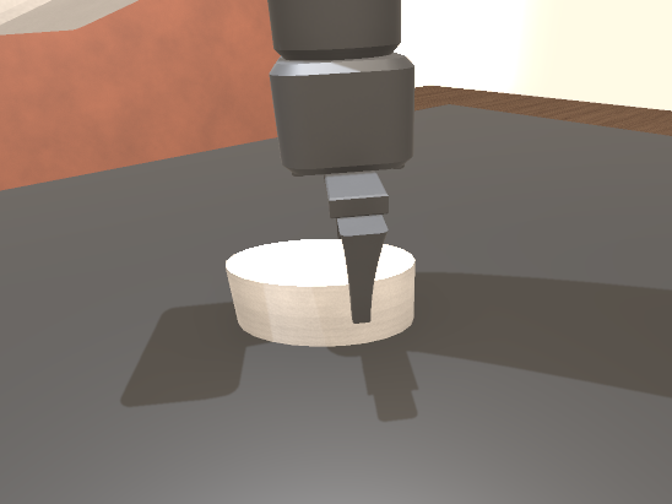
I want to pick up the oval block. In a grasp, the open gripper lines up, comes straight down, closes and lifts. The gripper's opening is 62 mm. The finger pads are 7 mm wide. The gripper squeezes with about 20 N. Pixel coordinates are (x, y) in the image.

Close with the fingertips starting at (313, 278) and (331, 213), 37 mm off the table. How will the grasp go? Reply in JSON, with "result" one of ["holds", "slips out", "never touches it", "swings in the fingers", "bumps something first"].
{"result": "never touches it"}
